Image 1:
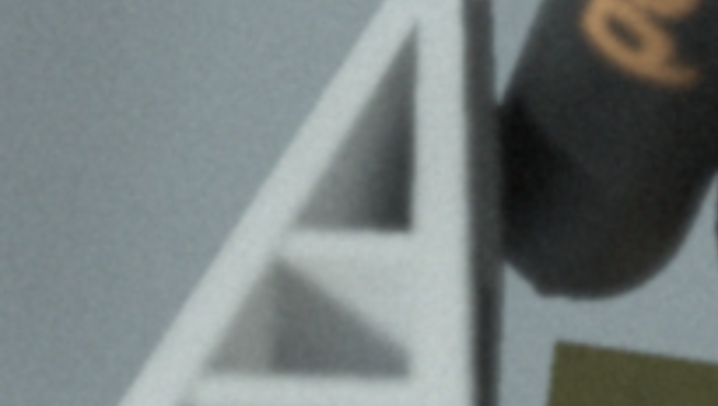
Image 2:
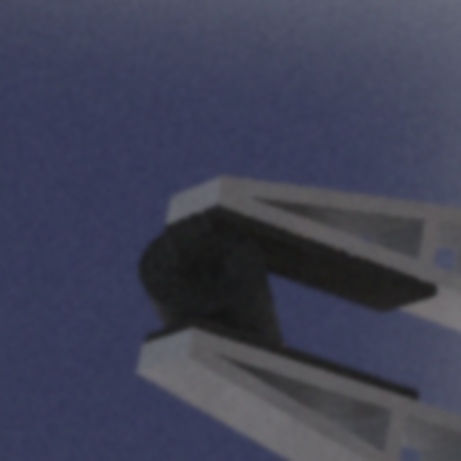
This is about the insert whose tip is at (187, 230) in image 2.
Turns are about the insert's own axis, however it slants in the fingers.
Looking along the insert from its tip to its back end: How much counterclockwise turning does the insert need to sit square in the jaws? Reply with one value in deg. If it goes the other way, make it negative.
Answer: -16.4
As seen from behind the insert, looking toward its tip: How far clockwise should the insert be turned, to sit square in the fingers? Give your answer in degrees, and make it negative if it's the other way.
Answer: -16.4
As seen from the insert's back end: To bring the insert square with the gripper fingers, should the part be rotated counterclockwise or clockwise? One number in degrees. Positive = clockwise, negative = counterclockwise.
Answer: -16.4
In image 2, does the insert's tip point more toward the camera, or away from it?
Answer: Toward
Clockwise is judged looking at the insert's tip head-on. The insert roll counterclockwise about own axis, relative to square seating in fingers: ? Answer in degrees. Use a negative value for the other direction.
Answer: 16.4
